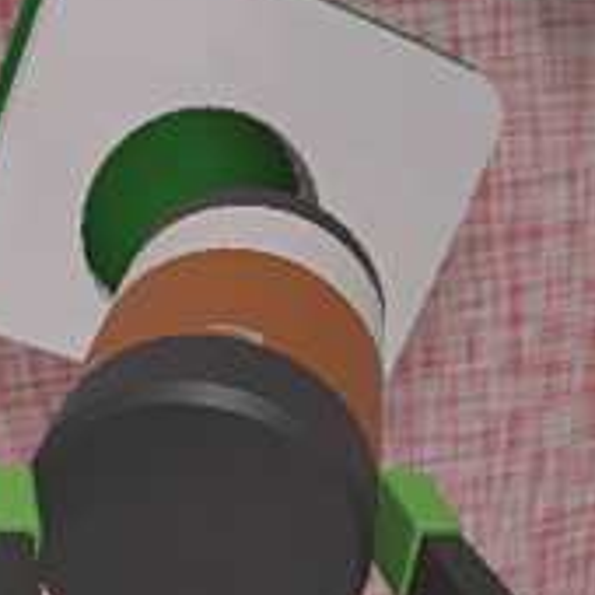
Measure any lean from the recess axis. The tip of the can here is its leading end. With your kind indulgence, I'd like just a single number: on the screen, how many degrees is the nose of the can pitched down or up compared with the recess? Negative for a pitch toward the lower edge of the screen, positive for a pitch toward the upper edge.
+8°
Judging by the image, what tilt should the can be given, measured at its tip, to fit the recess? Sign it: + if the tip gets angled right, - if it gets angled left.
-20°
